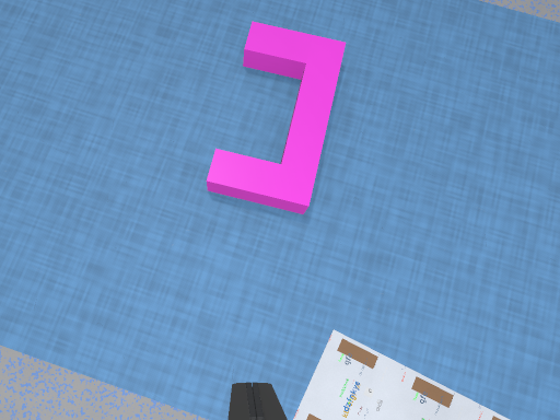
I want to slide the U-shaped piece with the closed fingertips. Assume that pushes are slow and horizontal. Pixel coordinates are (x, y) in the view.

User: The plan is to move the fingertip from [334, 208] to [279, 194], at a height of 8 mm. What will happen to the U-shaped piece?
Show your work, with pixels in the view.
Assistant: In the view, it goes mostly left.
The center of mass is at [288, 118].
The push's line passes below the center of mass.
Pushing left, below the center of mass, turns it clockwise.
Answer: It slides, and turns clockwise by about 15° (seen from above).
